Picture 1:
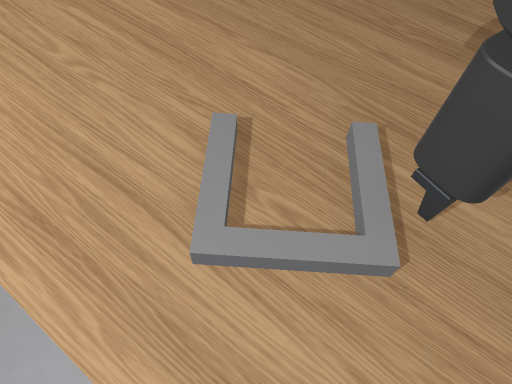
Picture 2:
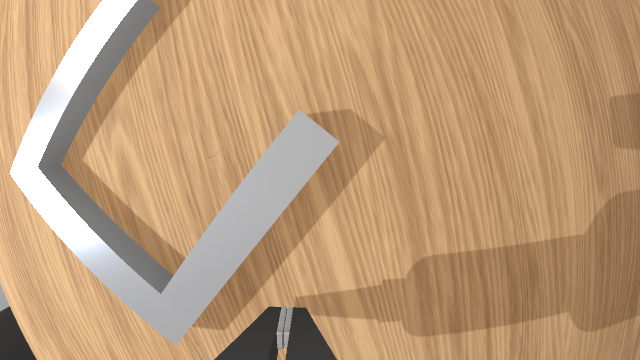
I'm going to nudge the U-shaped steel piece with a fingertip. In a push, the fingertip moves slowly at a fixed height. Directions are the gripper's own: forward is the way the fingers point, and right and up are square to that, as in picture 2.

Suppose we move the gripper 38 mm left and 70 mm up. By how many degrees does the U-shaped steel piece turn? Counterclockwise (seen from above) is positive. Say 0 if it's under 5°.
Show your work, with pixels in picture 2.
The push goes from (287, 314) to (186, 139).
In picture 2, it goes mostly up.
The center of mass is at (124, 181).
The push's line passes right of the center of mass.
Pushing up, right of the center of mass, turns it counterclockwise.
Answer: 23
